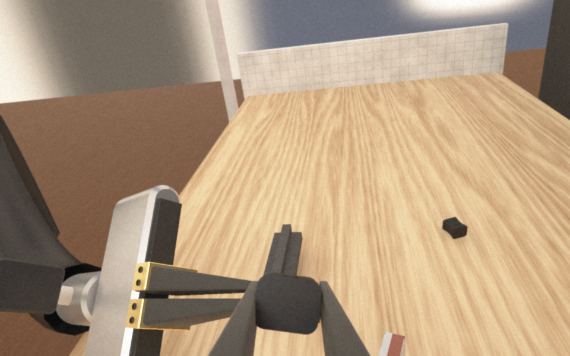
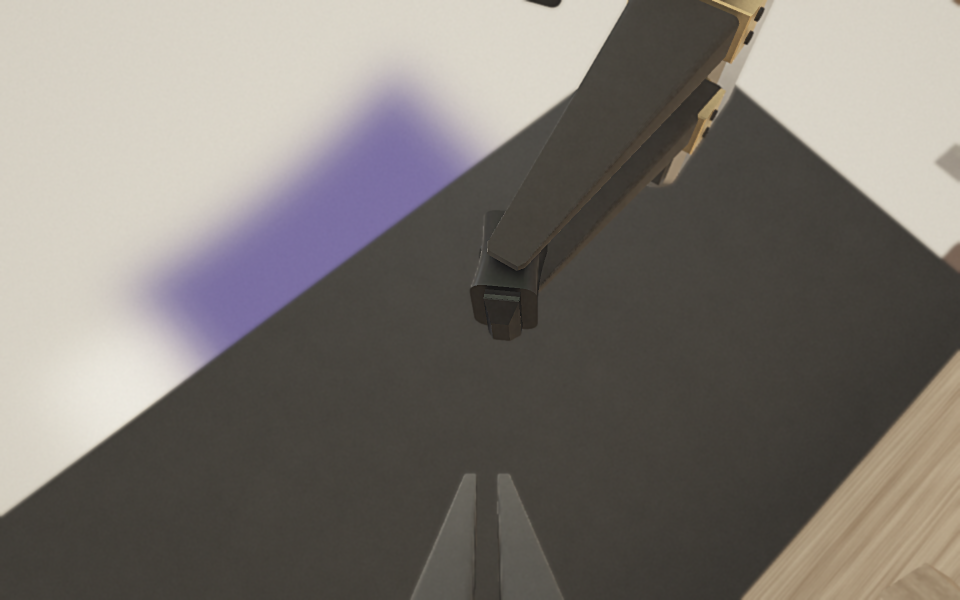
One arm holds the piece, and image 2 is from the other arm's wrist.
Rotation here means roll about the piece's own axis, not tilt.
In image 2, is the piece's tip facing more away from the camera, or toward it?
toward
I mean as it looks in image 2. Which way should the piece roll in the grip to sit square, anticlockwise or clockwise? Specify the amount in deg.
clockwise, 7 degrees
